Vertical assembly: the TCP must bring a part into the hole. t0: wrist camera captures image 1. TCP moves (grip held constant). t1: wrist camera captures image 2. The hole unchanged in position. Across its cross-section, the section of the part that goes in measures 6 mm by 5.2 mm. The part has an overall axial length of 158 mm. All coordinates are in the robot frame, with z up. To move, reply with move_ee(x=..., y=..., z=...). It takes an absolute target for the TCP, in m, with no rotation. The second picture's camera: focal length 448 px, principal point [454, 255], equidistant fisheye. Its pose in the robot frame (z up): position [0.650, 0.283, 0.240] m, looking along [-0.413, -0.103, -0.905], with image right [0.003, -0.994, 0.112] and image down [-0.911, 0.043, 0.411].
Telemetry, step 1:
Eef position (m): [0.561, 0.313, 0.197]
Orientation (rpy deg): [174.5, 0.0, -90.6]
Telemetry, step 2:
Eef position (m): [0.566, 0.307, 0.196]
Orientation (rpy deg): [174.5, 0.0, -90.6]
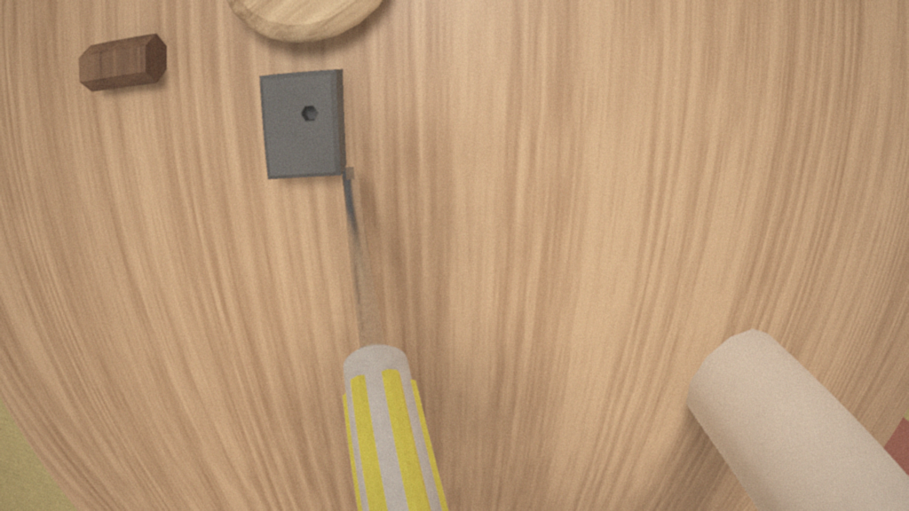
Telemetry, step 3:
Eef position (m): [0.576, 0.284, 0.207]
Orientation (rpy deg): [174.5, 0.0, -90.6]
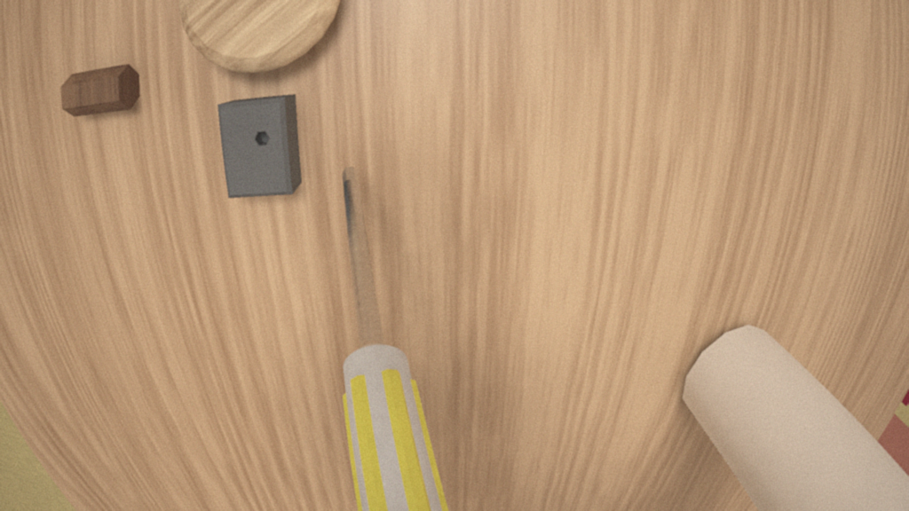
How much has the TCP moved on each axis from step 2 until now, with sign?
[0.010, -0.023, 0.011]
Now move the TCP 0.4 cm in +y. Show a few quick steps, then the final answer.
Now at [0.576, 0.284, 0.207]
Move by [0.000, 0.004, 0.000]
x: 0.576 + 0.000 = 0.576
y: 0.284 + 0.004 = 0.288
z: 0.207 + 0.000 = 0.207
Final answer: move_ee(x=0.576, y=0.288, z=0.207)
